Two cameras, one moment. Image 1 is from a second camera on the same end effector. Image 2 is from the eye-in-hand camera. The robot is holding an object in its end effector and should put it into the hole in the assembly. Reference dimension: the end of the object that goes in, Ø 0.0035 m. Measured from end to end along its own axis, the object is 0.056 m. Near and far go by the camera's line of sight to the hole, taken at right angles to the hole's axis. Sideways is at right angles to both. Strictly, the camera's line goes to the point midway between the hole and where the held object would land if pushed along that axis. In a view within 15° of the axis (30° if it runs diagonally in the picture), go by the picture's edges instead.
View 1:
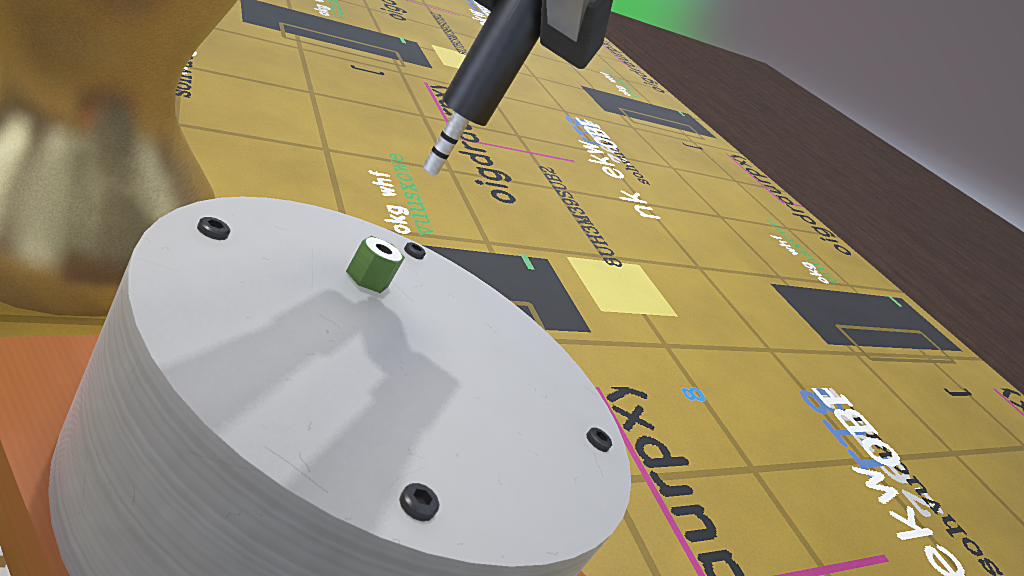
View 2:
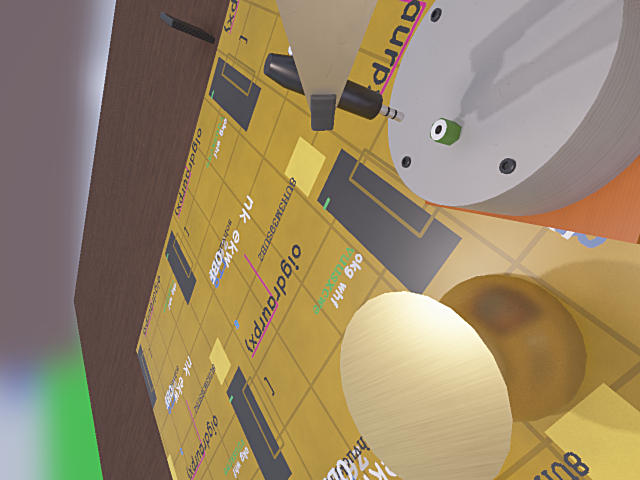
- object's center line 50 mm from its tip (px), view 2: (284, 70)
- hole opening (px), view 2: (438, 129)
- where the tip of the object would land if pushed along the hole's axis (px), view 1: (385, 250)
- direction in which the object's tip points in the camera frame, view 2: [0.86, 0.12, 0.50]
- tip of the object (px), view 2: (402, 117)
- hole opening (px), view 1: (384, 249)
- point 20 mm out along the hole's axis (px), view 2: (400, 118)
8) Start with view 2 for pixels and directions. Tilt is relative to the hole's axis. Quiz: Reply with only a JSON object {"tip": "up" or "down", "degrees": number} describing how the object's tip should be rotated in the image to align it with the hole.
{"tip": "up", "degrees": 4}
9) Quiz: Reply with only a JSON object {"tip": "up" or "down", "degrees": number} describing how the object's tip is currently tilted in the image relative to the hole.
{"tip": "down", "degrees": 4}
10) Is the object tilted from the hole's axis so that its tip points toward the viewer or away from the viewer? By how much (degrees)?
away, 2 degrees
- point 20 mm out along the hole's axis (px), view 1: (429, 167)
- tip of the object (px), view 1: (429, 171)
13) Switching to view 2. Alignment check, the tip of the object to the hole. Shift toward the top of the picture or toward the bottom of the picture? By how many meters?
down, 0.0005 m
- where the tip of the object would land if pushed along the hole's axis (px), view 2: (438, 128)
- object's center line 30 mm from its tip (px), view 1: (509, 35)
